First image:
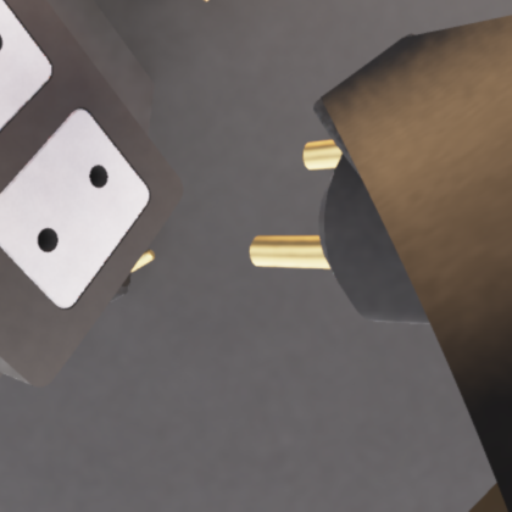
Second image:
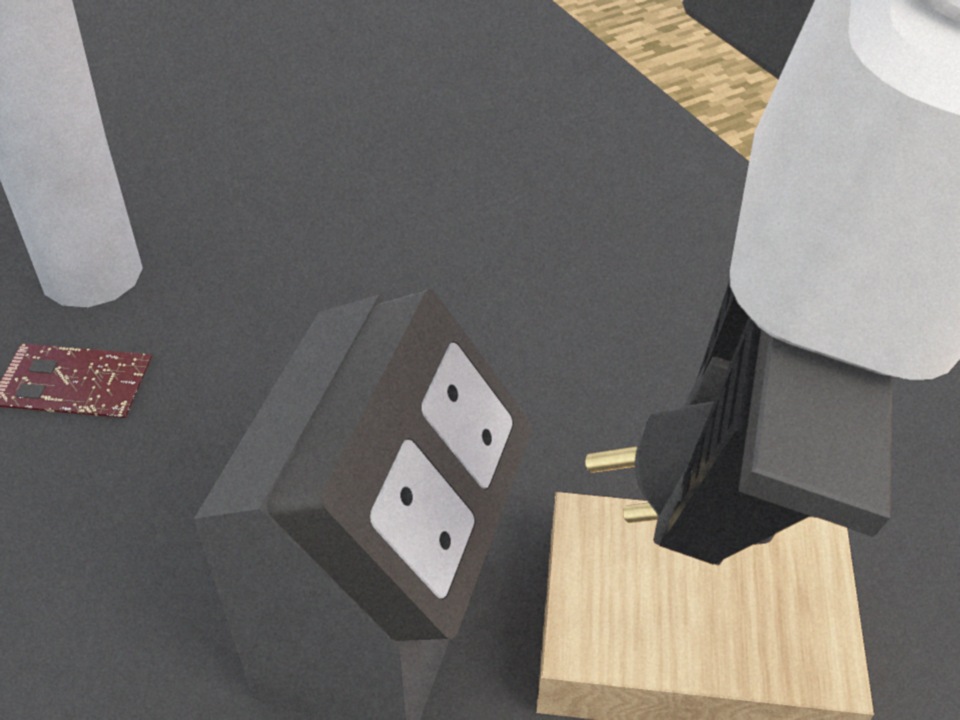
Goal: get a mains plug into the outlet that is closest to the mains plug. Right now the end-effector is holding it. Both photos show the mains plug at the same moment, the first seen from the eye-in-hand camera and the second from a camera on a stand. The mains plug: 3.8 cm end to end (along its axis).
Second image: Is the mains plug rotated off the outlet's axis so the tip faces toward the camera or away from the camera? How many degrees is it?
Away, 1°
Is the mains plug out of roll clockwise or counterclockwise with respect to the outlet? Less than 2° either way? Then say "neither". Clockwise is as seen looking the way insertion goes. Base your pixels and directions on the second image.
neither
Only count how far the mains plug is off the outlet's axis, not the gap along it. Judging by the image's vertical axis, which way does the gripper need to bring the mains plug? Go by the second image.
Down
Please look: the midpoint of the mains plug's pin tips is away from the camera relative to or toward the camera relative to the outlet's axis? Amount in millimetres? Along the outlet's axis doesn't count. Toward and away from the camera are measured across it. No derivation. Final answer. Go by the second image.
Toward, 0.3 mm
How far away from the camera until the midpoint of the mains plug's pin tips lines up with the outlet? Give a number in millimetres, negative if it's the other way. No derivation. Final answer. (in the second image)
0.3
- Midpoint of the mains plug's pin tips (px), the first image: (284, 201)
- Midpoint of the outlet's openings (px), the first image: (74, 207)
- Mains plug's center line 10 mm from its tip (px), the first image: (341, 198)
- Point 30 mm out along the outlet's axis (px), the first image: (171, 205)
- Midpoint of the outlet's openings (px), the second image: (426, 518)
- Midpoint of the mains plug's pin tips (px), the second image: (608, 489)
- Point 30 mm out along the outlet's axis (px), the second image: (519, 507)
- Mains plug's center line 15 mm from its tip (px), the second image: (664, 482)
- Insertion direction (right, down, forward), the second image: [-0.80, 0.18, 0.57]
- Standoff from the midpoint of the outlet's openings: 55.9 mm
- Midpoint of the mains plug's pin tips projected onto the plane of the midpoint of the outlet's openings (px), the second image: (424, 512)
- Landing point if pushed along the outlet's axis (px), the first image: (67, 208)
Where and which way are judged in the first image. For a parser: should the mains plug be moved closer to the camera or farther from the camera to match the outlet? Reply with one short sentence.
It should be moved farther from the camera.
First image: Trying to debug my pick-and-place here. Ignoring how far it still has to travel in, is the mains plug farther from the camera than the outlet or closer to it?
Closer
